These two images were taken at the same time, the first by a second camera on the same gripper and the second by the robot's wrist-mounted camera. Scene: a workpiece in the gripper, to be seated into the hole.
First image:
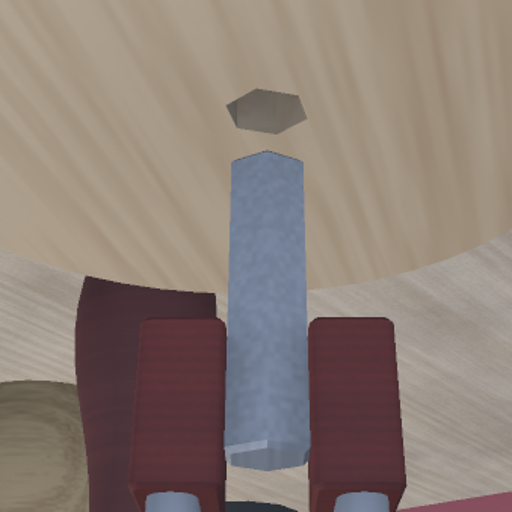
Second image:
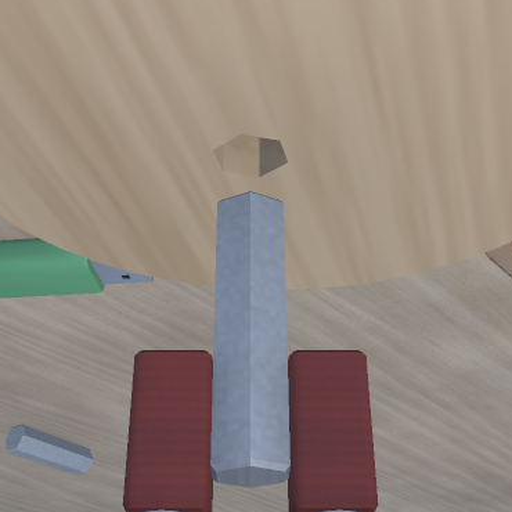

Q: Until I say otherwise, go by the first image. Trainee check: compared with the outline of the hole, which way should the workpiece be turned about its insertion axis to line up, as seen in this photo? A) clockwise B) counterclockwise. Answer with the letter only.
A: B

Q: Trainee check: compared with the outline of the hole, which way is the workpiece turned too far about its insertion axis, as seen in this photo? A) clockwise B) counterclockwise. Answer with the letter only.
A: A

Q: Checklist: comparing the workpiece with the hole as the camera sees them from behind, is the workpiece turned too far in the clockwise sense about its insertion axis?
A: Yes
